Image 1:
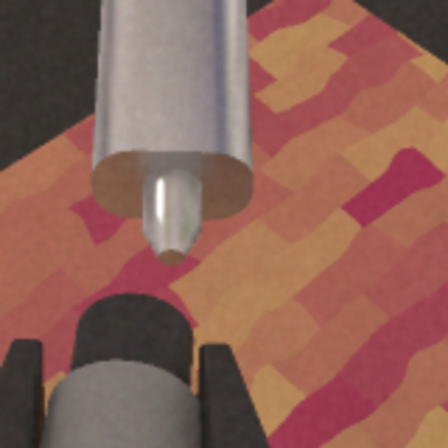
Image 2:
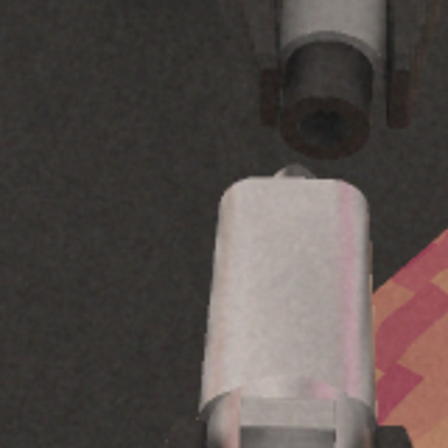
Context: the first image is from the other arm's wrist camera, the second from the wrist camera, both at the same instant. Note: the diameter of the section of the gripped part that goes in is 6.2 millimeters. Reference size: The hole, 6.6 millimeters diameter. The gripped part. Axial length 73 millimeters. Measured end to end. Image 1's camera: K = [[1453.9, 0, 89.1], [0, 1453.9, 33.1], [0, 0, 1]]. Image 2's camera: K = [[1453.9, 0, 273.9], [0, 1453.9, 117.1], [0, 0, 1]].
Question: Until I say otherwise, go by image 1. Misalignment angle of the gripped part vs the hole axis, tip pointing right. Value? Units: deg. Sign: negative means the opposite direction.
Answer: 4

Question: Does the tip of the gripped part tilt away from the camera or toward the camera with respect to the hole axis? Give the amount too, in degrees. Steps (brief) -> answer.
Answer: Tip at (171, 257)
30 mm back along its center line: (173, 49)
If it were straight, that would be at (187, 91)
The difference has a component of 43.9 px toward the camera
At about 6.95 px/mm, that's 43.9 / 6.95 = 6.3 mm
Its tail end leans asin(6.3 / 30) = 12° that way, so its tip points away from the camera
So: Away, 12°

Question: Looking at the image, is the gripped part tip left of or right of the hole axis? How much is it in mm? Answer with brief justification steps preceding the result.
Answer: Tip at (171, 257), hole at (134, 337)
Gap along the axis ≈ 9.8 mm
Pushed straight in, it lands at (165, 324)
Its miss has a component of 28.9 px right
Scale that way ≈ 10.23 px/mm
Offset = 28.9 / 10.23 = 2.8 mm
So: Right, 2.8 mm

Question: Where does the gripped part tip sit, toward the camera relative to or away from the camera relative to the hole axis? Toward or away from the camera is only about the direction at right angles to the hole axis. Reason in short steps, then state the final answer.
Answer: Image 1: tip at (171, 257), hole at (134, 337)
Image 2: tip at (295, 172), hole at (324, 128)
Let g be the gap along the axis, d the offset away from image 1's camera, and s the offset to the right in image 1
s ≈ 2.8 mm
In image 1 it looks 8.4 mm out along the axis: 0.7 g - 0.71 d + 0.01 s = 8.4
In image 2 it looks 5.7 mm out along the axis: 0.72 g + 0.69 d + 0.06 s = 5.7
Solving: g = 9.8 mm, d = -2.2 mm
So: Toward
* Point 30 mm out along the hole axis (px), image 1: (156, 152)
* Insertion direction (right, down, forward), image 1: [-0.11, 0.54, -0.84]
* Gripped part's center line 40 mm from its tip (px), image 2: (288, 406)
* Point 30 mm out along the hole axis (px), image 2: (306, 318)
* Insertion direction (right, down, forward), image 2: [0.09, -0.71, 0.70]
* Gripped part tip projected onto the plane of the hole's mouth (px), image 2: (301, 116)
